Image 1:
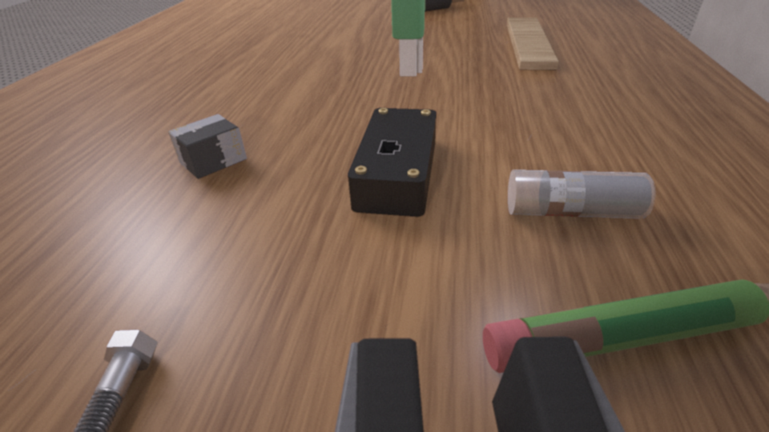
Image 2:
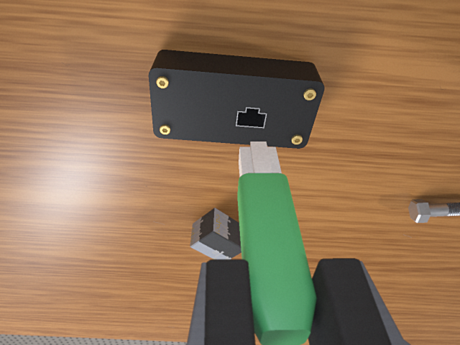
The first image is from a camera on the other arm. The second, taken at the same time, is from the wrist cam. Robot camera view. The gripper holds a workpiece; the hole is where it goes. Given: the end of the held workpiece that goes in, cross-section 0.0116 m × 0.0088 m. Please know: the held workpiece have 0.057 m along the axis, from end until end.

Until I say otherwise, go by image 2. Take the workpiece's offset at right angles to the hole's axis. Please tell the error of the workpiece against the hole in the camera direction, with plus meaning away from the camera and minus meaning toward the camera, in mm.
-9.8 mm
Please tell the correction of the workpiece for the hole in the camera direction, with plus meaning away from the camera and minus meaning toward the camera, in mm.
+9.8 mm
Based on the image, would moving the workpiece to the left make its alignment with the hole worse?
No
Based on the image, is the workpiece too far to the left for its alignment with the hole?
No
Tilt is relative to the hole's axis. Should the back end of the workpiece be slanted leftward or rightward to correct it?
It should be slanted leftward.
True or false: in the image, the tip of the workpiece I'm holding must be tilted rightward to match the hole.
True
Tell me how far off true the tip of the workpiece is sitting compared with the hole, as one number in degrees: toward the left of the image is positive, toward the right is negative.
2°
